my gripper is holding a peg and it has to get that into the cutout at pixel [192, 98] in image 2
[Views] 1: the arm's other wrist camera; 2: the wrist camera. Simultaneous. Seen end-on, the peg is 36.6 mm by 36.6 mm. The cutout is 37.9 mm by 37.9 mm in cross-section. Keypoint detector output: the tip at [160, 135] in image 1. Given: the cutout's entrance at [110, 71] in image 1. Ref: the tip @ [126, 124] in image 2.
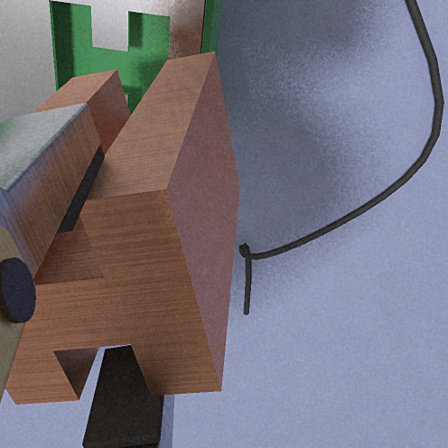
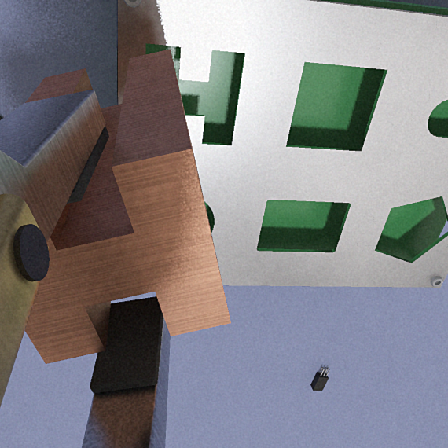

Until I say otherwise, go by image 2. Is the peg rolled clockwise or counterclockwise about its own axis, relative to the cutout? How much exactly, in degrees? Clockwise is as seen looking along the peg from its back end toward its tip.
17 deg counterclockwise
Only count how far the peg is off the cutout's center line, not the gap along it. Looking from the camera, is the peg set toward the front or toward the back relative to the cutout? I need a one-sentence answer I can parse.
It is set toward the front.
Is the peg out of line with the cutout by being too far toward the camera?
Yes
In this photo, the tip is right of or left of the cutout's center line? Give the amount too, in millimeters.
23.5 mm left
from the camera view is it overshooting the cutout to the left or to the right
to the left
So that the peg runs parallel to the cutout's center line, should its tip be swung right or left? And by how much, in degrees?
0 deg
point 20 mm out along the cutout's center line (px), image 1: [93, 89]
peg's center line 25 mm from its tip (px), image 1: [141, 177]
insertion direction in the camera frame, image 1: [0.08, -0.58, 0.81]
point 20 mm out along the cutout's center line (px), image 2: [196, 114]
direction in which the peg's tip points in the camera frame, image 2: [-0.11, -0.55, 0.83]
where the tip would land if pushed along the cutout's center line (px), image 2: [131, 87]
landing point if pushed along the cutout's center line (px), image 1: [182, 89]
